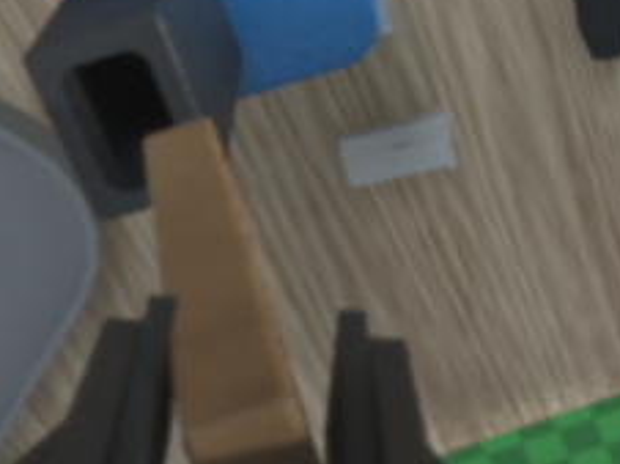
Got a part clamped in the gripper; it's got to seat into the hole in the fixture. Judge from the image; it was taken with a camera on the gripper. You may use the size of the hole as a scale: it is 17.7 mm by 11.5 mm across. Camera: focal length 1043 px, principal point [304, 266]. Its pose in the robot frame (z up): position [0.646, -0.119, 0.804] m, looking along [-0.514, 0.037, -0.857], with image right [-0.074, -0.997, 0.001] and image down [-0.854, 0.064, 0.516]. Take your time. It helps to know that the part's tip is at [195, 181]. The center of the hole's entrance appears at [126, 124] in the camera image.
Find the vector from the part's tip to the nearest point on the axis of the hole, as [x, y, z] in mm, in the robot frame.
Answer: [2.5, 9.3, 0.0]

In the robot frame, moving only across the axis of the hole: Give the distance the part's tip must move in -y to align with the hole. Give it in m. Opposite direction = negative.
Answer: -0.0093

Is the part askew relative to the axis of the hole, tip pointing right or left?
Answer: left

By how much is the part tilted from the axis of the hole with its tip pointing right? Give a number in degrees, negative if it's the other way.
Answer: -9

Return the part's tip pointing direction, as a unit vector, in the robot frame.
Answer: [-0.04, 0.18, -0.98]

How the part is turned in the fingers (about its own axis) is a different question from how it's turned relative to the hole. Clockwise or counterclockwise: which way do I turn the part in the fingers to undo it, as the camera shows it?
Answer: clockwise

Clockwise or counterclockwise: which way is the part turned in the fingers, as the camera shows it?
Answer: counterclockwise

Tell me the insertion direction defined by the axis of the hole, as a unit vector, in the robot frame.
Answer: [0.00, 0.00, -1.00]

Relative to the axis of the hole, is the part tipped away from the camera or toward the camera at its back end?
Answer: toward

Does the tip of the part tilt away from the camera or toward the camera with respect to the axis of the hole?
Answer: away

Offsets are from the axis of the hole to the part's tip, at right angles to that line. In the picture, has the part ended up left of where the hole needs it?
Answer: No

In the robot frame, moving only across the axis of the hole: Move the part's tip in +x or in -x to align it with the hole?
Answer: +x
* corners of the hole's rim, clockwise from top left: [54, 72], [142, 44], [195, 172], [112, 197]
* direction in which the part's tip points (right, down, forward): [-0.18, -0.46, 0.87]
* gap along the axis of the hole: 0.0122 m
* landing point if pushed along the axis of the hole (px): [204, 137]
